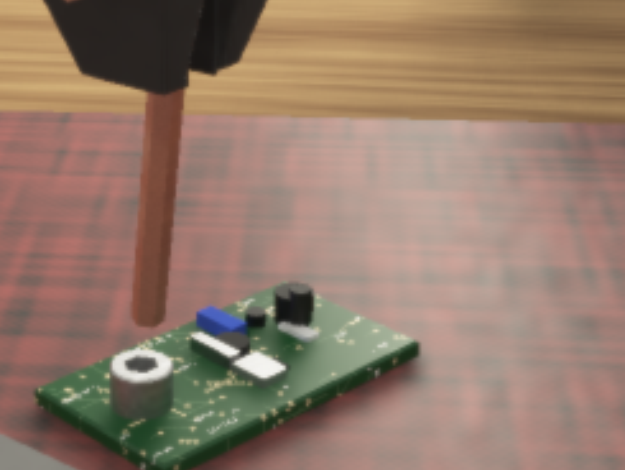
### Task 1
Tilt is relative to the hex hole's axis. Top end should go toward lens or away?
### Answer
away

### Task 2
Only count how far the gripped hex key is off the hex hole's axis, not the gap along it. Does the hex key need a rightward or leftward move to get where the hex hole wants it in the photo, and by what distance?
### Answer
Leftward, 1.1 mm

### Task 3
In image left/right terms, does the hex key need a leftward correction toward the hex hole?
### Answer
Yes

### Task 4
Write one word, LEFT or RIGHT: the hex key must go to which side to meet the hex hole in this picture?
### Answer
LEFT

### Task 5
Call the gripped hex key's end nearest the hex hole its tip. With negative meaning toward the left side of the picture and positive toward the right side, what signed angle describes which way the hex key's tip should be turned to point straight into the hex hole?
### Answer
+4°

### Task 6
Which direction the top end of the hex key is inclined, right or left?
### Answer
It is inclined to the right.

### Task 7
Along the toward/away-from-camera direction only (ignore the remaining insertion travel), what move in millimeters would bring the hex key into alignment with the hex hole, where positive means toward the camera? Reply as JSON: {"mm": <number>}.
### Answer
{"mm": -1.3}

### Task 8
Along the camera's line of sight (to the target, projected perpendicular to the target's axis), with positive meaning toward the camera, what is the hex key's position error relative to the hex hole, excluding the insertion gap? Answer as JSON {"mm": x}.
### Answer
{"mm": 1.3}

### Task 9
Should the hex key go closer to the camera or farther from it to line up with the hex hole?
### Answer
Farther
